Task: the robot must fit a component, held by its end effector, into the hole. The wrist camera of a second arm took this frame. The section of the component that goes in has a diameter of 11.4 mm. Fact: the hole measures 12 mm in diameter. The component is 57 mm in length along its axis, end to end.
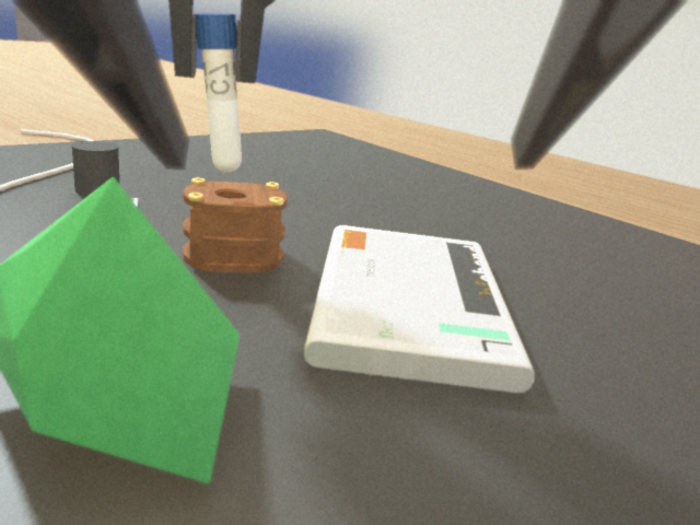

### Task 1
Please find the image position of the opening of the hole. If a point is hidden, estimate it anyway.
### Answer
x=232, y=193
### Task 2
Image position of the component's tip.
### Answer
x=228, y=171
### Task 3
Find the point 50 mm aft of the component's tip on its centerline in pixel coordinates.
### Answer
x=216, y=36
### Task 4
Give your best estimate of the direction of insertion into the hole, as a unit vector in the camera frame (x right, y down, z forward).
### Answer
[-0.11, 0.92, 0.38]
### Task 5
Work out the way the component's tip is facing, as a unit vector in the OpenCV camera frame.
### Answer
[0.00, 0.91, 0.42]
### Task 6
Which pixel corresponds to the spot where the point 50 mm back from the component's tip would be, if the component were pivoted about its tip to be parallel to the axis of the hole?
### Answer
x=232, y=37
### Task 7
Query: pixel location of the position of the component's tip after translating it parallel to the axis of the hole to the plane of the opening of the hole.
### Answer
x=227, y=195
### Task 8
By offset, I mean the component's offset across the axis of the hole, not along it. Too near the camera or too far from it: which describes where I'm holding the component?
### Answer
Too near the camera.
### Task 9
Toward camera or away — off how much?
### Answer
3.0 mm toward the camera.
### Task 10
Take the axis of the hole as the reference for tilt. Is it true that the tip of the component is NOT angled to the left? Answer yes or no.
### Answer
yes
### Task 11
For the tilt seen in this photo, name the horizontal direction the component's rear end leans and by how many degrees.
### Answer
Left, 6°
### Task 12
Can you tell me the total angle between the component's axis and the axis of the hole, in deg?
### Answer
7°
